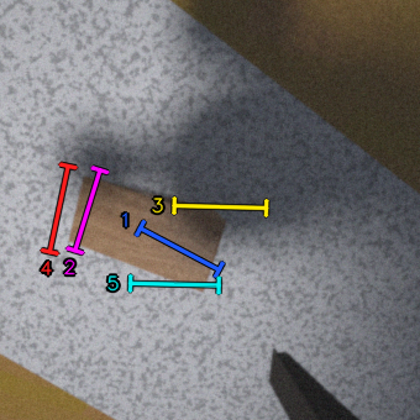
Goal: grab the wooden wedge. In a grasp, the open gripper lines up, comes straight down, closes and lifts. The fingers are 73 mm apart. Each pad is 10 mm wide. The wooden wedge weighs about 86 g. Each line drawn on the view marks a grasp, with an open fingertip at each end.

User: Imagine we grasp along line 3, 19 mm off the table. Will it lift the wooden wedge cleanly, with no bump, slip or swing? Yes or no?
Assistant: No
